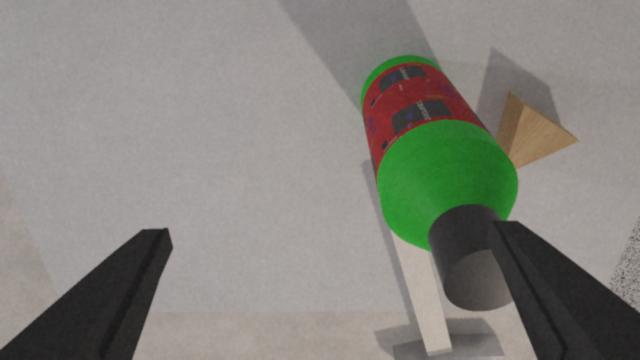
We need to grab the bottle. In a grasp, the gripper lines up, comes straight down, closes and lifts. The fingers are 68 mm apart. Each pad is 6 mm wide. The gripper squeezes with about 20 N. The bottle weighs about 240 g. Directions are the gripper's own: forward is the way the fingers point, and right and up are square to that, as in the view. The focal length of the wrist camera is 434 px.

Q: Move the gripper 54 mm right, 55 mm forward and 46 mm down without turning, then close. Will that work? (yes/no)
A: yes

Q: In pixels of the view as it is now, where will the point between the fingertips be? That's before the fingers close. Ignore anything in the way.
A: [472, 235]

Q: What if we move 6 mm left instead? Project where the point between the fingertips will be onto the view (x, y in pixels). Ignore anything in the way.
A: [301, 234]

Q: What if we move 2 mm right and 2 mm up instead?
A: [337, 226]

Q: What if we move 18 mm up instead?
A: [326, 161]
